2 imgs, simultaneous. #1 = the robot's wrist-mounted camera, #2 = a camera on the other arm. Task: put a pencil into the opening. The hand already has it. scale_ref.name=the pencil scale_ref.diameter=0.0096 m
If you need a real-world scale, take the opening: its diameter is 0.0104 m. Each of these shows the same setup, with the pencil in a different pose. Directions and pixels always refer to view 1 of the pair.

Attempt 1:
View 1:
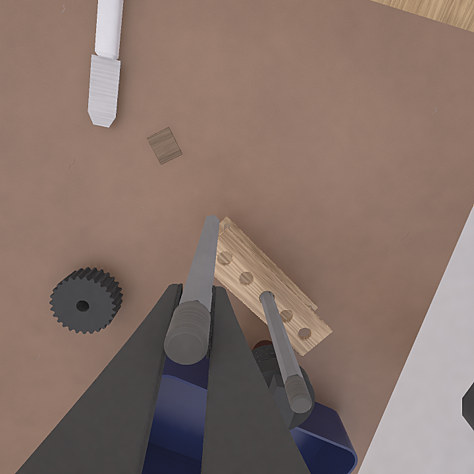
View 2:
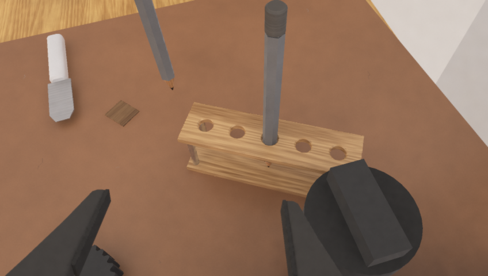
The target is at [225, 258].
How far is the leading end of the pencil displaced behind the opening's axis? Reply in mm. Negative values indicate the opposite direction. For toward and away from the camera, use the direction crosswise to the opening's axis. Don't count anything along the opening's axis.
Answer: -32
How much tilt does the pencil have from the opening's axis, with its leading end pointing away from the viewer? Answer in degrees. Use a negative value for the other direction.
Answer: 0.0
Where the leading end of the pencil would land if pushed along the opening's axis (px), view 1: [213, 214]
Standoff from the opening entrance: 9 mm

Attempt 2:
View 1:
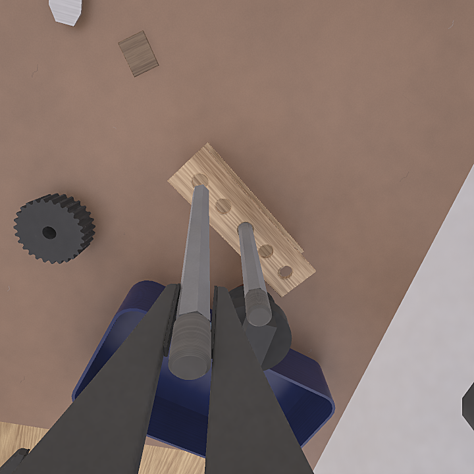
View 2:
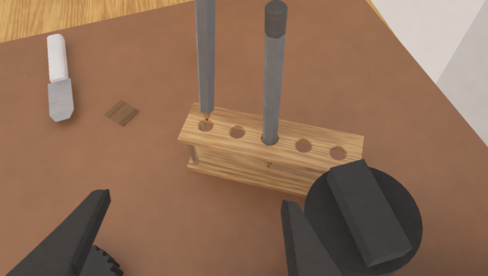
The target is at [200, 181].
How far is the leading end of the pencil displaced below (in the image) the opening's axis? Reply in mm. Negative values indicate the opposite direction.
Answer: 1
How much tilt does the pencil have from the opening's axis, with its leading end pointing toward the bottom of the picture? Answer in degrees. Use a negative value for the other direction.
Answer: -6.4
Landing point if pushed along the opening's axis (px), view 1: [202, 183]
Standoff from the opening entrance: 6 mm

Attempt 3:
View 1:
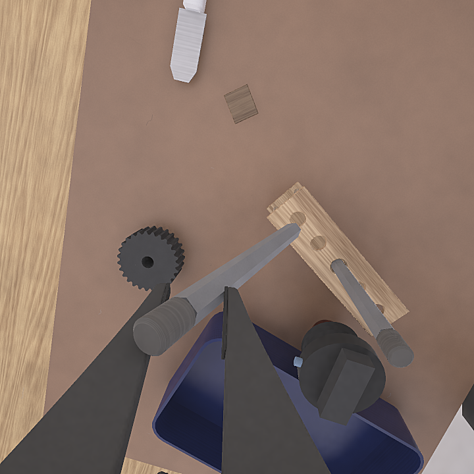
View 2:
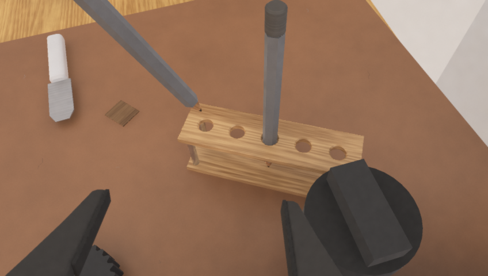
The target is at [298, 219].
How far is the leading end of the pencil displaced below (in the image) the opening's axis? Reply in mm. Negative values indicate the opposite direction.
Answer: 1
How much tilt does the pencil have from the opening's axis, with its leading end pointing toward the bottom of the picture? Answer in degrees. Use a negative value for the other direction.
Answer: 0.8
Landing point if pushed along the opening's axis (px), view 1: [296, 220]
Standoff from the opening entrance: 17 mm
